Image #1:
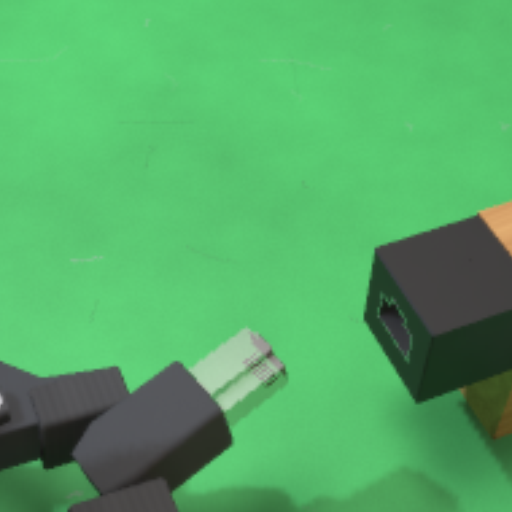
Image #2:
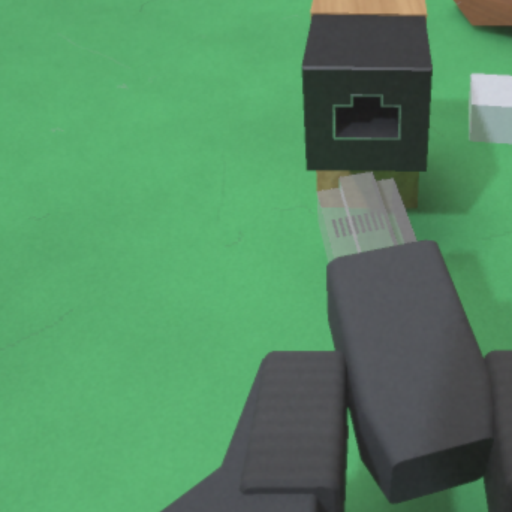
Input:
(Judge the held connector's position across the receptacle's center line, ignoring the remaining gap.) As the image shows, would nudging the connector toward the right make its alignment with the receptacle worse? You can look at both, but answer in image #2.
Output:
No
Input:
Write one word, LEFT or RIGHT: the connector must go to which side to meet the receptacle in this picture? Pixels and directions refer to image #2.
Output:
RIGHT
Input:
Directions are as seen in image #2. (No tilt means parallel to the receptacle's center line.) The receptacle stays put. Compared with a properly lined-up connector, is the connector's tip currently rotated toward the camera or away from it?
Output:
The tip is rotated 10° toward the camera.
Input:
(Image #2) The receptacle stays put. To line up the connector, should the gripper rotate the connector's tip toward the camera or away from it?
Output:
Rotate the tip 10° away from the camera.
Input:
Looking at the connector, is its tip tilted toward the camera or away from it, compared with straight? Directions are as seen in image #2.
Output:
toward
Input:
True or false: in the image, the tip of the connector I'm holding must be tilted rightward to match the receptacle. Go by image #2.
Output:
True
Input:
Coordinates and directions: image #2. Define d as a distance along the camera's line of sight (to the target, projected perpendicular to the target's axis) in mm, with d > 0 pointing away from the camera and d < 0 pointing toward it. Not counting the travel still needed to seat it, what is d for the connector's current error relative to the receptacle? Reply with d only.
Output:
-3.1
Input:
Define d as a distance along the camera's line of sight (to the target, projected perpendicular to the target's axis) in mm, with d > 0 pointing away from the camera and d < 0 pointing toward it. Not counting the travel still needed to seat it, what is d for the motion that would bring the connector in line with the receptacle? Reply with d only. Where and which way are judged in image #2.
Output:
3.1
